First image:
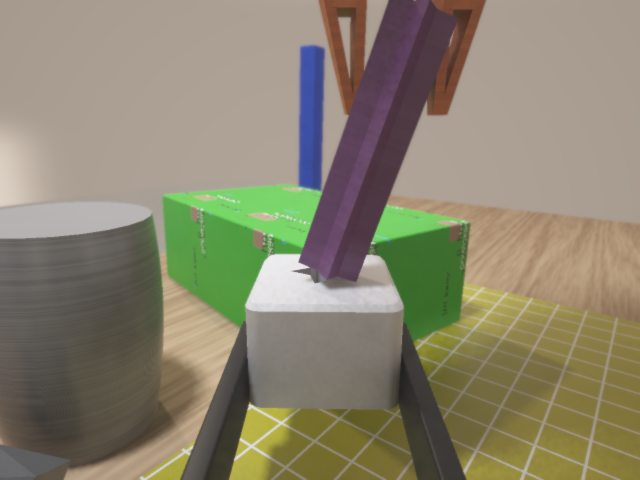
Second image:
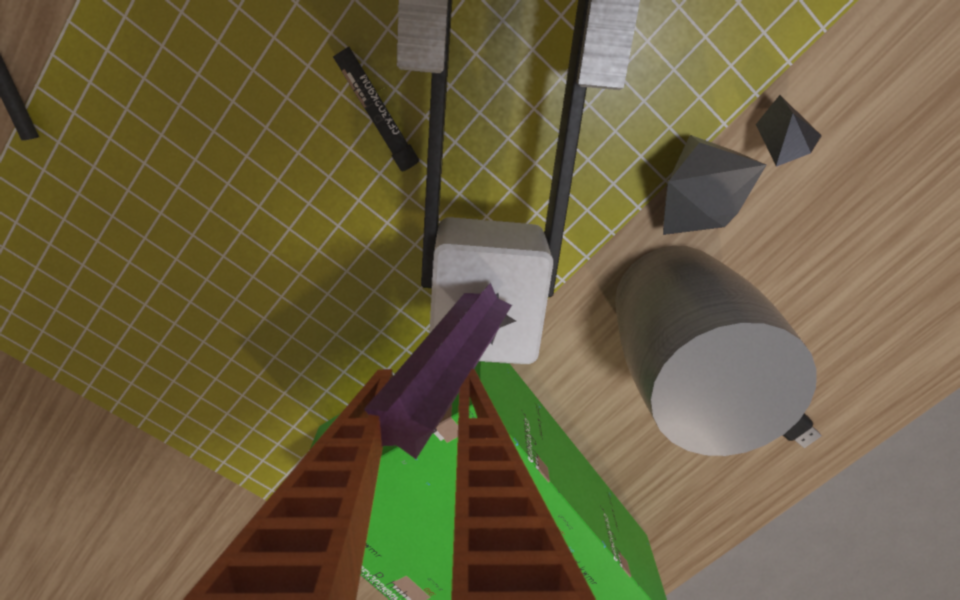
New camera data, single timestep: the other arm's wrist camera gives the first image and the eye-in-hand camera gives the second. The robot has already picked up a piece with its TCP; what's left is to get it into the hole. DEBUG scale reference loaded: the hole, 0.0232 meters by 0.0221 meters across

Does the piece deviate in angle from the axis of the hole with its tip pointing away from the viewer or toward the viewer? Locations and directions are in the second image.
Away

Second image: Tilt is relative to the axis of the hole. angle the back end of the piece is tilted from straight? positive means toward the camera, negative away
+3°

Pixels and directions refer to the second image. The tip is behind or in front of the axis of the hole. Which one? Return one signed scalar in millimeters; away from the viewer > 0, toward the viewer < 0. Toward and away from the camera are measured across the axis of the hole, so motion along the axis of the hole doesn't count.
-7.0

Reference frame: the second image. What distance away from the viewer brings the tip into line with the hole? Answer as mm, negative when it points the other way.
+7.0

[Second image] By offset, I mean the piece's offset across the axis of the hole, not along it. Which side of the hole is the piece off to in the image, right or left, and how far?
Right, 0.9 mm

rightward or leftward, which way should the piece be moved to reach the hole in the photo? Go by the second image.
leftward

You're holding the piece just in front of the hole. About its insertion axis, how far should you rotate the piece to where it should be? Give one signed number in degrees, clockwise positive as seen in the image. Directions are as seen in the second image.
+16°

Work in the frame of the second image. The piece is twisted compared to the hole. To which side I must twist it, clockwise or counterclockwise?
Clockwise

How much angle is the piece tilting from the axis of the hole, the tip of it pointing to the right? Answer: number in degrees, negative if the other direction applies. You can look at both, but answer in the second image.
+18
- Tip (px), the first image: (327, 269)
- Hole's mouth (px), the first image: (327, 271)
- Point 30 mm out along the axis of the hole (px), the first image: (327, 179)
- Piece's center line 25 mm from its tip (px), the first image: (355, 193)
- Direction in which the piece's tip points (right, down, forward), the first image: [-0.32, 0.91, 0.25]
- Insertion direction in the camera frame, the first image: [0.00, 0.97, 0.25]
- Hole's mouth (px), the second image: (485, 318)
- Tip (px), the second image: (487, 306)
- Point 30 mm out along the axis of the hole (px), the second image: (487, 361)
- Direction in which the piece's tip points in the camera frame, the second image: [0.31, -0.39, 0.87]
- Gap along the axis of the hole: 3.2 mm
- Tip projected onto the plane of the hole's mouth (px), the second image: (487, 302)
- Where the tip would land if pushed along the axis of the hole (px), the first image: (327, 278)

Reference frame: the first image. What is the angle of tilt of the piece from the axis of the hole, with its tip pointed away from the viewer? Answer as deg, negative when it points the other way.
0
